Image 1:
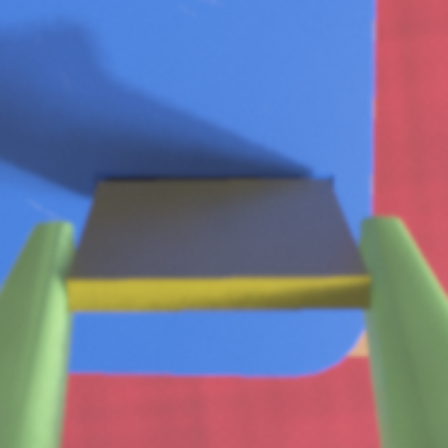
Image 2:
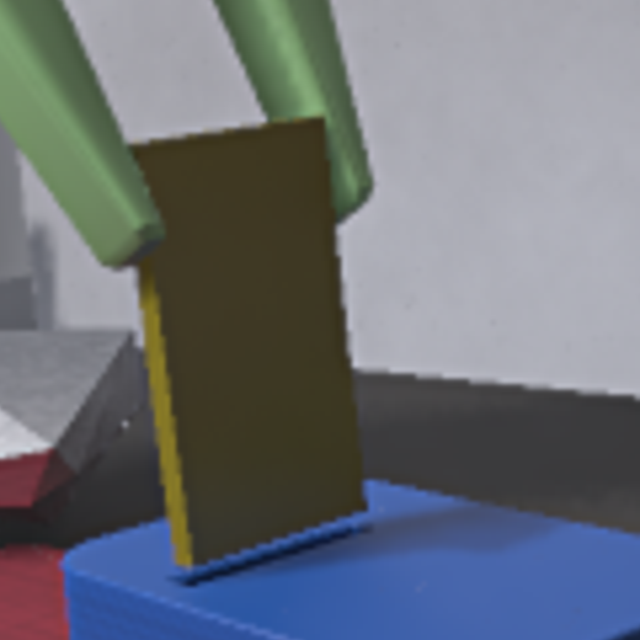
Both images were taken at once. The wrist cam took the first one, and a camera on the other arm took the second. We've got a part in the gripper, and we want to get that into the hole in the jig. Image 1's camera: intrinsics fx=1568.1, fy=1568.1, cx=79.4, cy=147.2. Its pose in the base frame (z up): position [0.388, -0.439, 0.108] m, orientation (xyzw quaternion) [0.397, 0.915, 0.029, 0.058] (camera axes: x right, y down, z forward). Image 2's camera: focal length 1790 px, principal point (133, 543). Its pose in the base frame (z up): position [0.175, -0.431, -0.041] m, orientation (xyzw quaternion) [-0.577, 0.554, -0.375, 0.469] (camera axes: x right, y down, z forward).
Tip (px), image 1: (213, 192)
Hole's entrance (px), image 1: (213, 191)
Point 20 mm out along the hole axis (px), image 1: (213, 211)
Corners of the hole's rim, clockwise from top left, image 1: (98, 176), (329, 178), (329, 206), (98, 204)
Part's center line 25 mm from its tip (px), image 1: (214, 232)
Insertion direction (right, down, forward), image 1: [0.08, -0.10, 0.99]
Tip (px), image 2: (274, 537)
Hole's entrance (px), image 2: (275, 553)
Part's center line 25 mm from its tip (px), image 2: (252, 355)
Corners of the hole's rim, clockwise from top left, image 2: (172, 579), (351, 523), (371, 527), (191, 585)
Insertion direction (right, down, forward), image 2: [0.09, 0.96, 0.28]
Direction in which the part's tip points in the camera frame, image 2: [0.14, 0.96, 0.23]
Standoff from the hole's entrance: 2 mm
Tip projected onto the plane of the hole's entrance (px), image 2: (275, 553)
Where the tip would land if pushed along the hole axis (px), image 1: (213, 190)
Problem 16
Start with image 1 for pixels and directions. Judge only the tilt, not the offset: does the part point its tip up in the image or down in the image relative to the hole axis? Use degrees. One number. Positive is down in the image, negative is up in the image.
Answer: -4
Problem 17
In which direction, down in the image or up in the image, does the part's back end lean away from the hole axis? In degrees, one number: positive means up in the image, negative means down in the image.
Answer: -4
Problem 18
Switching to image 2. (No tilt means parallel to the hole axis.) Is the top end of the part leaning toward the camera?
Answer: No
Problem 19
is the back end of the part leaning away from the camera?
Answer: yes
